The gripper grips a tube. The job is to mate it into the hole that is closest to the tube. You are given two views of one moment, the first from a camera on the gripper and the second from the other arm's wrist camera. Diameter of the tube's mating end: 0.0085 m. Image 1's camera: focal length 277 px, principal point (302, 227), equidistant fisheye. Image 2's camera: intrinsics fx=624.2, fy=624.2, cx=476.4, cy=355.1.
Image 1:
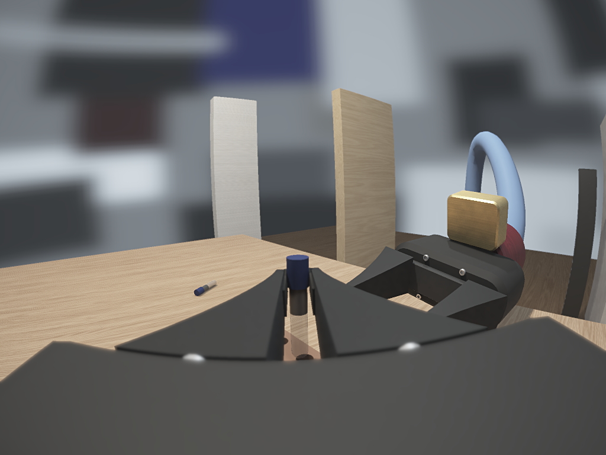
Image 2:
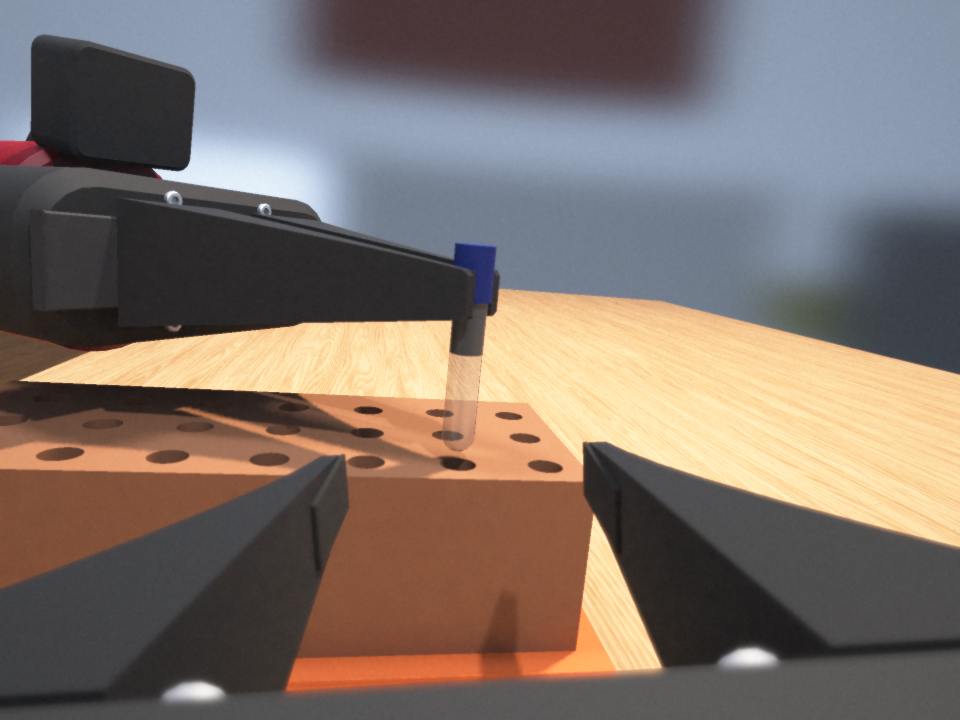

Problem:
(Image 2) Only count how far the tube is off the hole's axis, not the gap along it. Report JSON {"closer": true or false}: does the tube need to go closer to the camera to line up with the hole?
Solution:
{"closer": true}
